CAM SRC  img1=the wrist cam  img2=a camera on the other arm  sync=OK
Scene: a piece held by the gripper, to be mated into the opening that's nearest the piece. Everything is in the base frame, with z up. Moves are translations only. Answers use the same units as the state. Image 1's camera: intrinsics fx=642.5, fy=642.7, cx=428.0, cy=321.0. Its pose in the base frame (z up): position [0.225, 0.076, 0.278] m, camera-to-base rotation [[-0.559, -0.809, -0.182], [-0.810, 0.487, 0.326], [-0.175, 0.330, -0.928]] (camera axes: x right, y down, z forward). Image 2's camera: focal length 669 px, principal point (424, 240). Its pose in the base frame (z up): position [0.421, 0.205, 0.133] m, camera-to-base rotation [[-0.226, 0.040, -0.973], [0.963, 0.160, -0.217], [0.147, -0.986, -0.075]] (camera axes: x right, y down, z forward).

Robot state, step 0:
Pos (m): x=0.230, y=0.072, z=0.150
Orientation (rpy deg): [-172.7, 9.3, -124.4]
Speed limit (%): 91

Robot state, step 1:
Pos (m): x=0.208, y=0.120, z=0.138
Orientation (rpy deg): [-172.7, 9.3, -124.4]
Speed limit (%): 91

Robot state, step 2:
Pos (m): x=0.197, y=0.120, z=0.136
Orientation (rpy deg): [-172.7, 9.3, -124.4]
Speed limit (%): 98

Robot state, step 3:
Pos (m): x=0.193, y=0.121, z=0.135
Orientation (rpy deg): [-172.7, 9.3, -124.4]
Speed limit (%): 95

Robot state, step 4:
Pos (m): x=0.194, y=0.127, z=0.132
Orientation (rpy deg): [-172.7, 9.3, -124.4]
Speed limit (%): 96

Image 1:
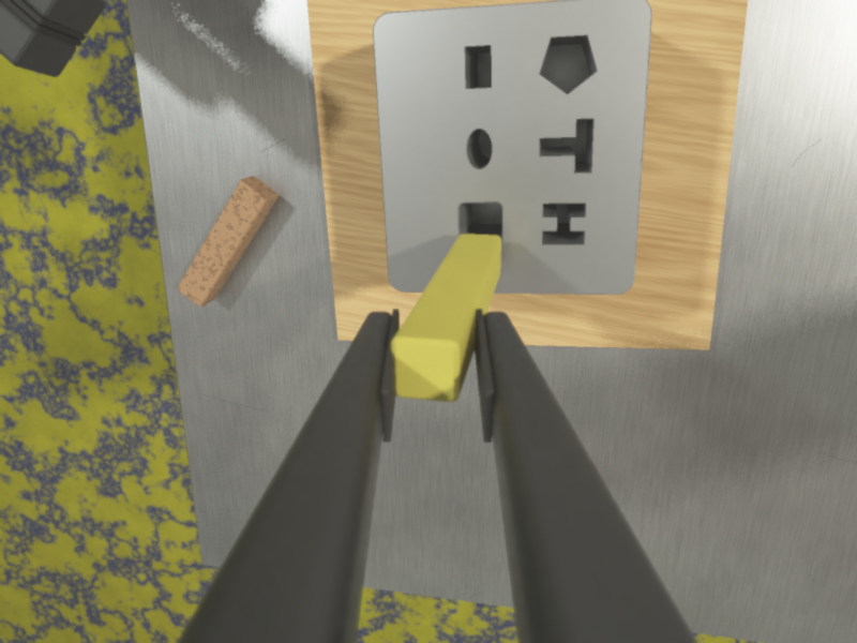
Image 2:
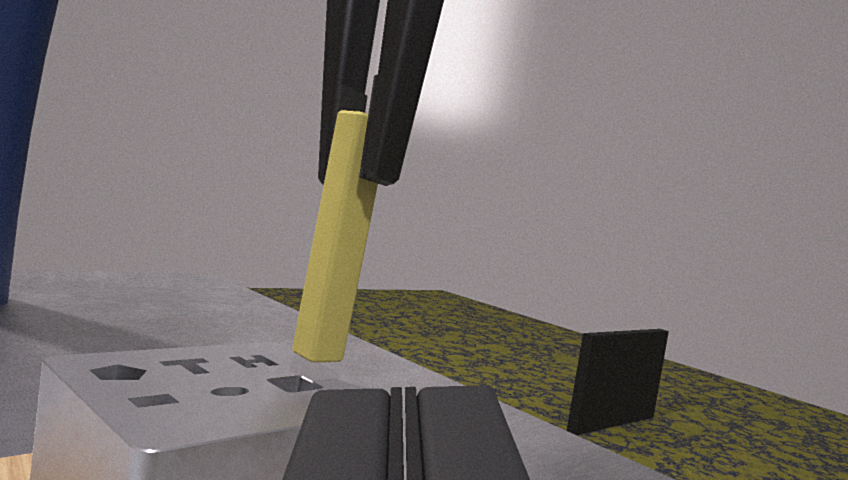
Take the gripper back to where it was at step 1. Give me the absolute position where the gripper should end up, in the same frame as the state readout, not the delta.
x=0.208, y=0.120, z=0.138
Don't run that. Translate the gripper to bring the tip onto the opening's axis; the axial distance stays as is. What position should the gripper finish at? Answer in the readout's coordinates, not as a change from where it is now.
x=0.201, y=0.123, z=0.132
